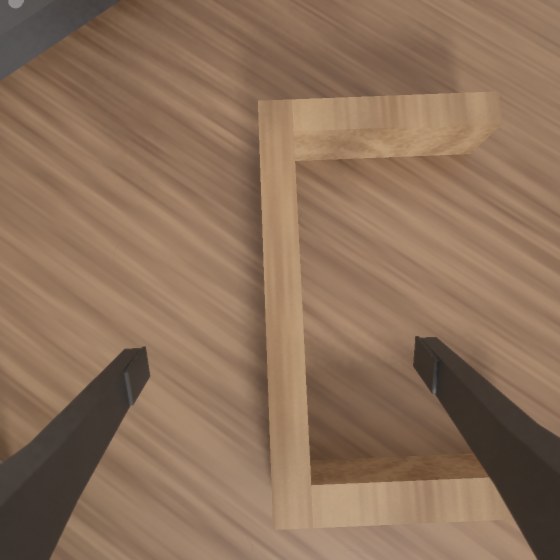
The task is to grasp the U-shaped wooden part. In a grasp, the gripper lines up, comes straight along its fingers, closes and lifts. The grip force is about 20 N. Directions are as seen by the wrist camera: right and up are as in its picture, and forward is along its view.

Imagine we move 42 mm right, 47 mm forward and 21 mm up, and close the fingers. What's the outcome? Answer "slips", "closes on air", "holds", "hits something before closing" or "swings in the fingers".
hits something before closing

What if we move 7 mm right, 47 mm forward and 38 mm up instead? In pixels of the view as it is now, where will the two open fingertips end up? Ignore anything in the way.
(199, 253) and (391, 246)
